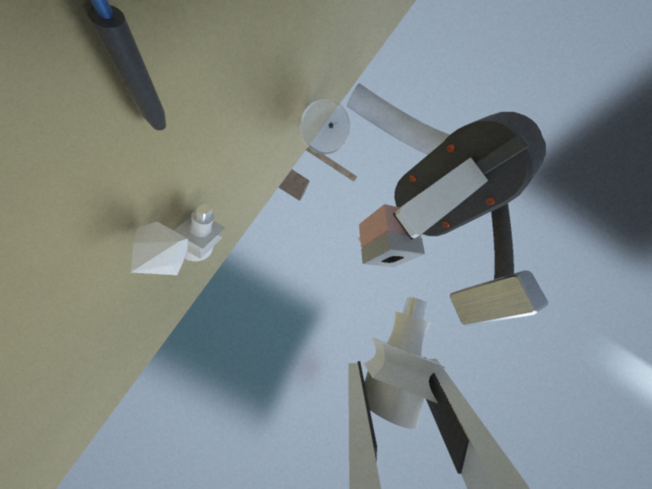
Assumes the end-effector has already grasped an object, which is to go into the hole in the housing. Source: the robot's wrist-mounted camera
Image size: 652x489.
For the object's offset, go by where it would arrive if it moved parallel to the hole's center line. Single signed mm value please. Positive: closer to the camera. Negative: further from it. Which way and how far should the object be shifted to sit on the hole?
-10
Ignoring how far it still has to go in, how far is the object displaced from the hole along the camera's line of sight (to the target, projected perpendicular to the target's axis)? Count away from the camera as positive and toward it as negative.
-10 mm
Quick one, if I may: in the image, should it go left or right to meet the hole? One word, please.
left
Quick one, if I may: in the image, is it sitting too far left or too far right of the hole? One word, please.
right
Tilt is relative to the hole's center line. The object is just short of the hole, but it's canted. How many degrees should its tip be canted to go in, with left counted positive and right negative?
+22.9°
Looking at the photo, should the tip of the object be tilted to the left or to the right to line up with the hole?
To the left.
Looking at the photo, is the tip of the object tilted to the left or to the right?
To the right.
